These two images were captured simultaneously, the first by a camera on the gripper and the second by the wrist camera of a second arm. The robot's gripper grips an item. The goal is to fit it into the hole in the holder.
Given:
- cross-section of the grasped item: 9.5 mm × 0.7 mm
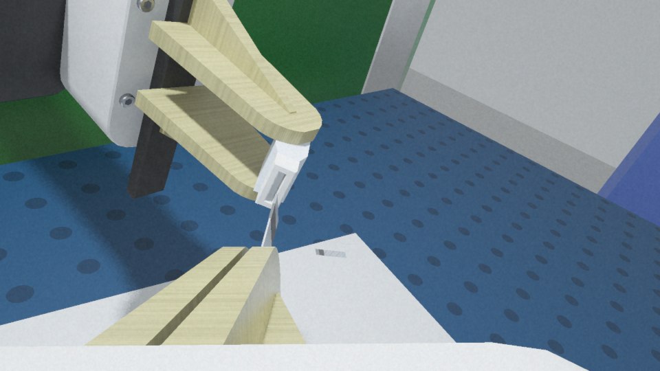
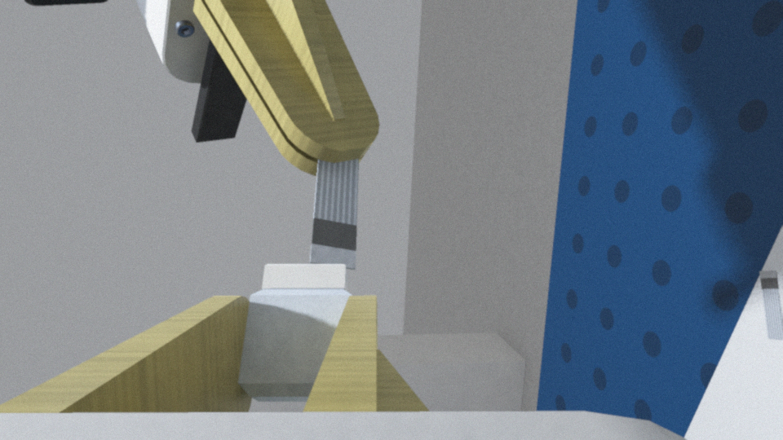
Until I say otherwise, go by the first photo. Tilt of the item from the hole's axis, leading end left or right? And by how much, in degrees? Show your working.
Leading end at (276,207)
10 mm back along its center line: (270,232)
If it were straight, that would be at (270,232)
The difference has a component of 0.0 px left
At about 3.98 px/mm, that's 0.0 / 3.98 = 0.0 mm
Its rear end leans asin(0.0 / 10) = 0° that way
=> 0 degrees
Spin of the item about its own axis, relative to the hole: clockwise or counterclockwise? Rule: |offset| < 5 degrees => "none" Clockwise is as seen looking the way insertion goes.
Counterclockwise
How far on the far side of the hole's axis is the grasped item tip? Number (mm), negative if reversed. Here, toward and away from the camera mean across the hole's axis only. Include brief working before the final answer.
The first photo: leading end at (276,207), hole at (275,188)
The second photo: leading end at (332,265), hole at (307,269)
Let g be the gap along the axis, d the offset away from the first photo's camera, and s the offset to the right in the first photo
s ≈ 1.8 mm
In the first photo it looks 5.0 mm out along the axis: 0.61 g + 0.79 d - 0.01 s = 5.0
In the second photo it looks 1.1 mm out along the axis: 0.93 g - 0.38 s = 1.1
Solving: g = 1.9 mm, d = 4.9 mm
=> +4.9
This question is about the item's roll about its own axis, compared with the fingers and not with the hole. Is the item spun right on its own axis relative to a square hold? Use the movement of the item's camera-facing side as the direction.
Yes
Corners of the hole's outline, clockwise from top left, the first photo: (279,172), (285,175), (271,203), (265,200)
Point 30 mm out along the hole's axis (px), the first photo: (251,272)
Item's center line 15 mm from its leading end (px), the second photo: (336,202)
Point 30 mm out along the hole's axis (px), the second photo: (318,146)
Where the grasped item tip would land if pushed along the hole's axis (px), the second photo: (332,274)
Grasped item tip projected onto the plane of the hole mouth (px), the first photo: (278,203)
